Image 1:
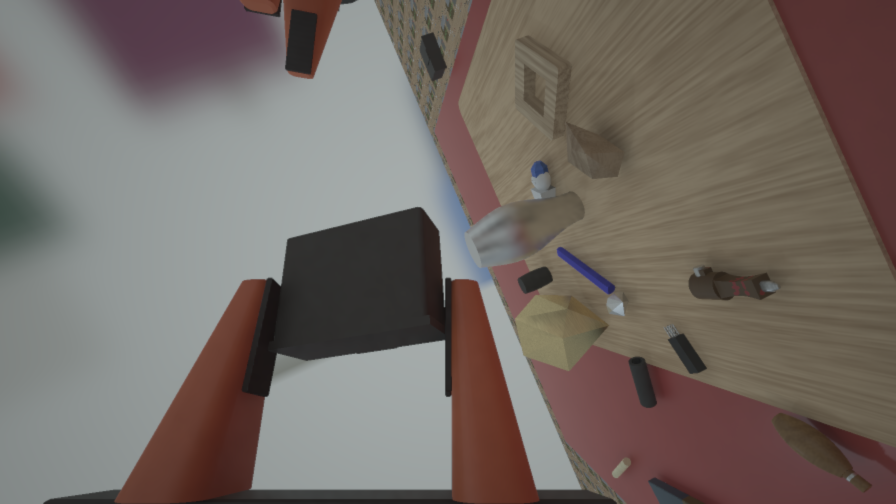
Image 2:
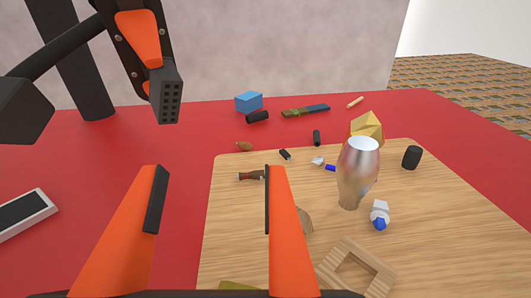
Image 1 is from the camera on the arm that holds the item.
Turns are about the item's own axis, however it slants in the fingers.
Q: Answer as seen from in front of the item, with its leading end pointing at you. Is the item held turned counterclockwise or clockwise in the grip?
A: Clockwise

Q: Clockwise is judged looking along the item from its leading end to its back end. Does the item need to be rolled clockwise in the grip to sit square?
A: No
